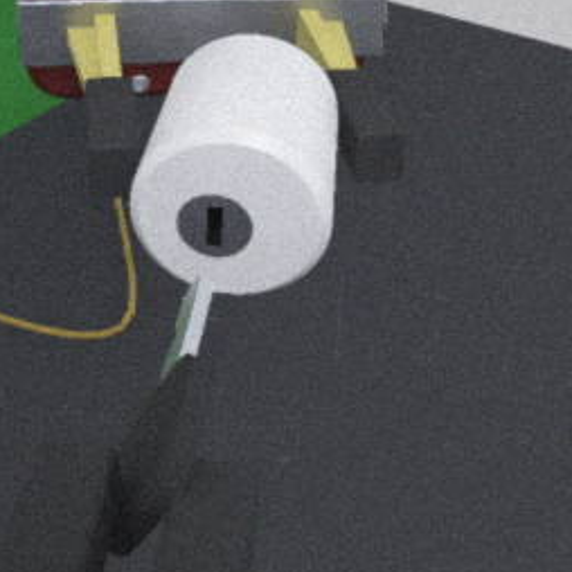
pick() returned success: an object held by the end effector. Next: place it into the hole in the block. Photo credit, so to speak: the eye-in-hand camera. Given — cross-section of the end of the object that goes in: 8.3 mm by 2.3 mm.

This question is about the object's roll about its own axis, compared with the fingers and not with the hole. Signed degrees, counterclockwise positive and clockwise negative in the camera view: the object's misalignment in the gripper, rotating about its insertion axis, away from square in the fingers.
-27°

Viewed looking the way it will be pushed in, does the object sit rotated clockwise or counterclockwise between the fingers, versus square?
clockwise

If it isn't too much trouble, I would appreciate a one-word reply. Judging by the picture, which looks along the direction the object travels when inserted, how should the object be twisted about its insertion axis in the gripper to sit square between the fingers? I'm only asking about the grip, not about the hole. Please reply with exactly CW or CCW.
CCW

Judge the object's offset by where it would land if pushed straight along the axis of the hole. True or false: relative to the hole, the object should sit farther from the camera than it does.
True

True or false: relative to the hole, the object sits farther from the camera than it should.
False

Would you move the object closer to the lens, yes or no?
No

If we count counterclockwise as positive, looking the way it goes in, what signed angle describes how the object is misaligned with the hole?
-27°

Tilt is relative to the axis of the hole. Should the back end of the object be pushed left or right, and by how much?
Right, 2°

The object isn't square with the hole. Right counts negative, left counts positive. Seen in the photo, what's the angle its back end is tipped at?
2°
